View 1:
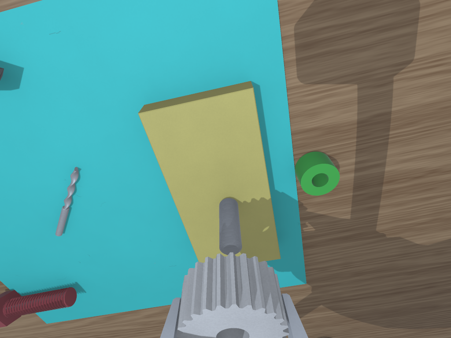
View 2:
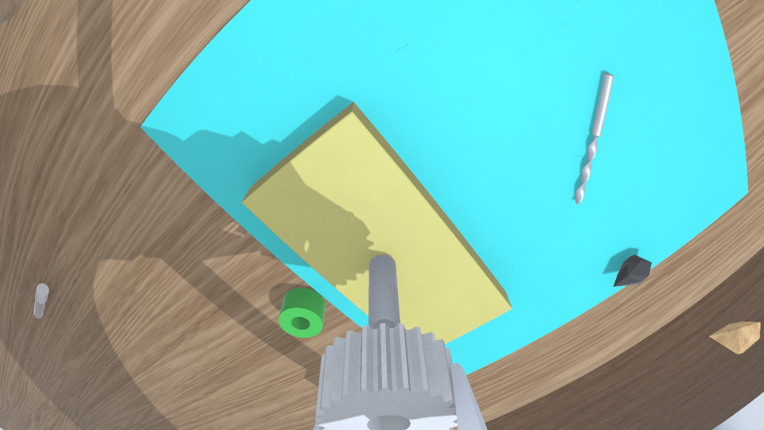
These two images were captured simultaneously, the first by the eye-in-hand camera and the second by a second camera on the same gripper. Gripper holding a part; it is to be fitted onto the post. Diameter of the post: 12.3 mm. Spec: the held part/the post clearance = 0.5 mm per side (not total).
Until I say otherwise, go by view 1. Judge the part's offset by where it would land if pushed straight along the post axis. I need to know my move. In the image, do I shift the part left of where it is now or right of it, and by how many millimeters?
Right of it, 0.9 mm
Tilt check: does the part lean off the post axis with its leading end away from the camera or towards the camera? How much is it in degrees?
0 deg
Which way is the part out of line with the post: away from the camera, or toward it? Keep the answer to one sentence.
It is out of line away from the camera.
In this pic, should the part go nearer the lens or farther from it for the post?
Nearer
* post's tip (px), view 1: (230, 250)
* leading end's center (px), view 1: (230, 284)
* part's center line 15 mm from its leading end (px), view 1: (231, 316)
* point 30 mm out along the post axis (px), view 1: (233, 304)
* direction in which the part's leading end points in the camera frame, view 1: [-0.02, -0.53, 0.85]
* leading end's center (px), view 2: (386, 365)
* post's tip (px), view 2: (384, 326)
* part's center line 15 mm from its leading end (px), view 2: (387, 402)
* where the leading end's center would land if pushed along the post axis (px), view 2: (385, 323)
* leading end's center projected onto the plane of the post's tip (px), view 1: (229, 251)
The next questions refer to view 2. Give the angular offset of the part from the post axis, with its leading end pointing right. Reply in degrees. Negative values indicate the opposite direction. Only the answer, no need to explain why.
0
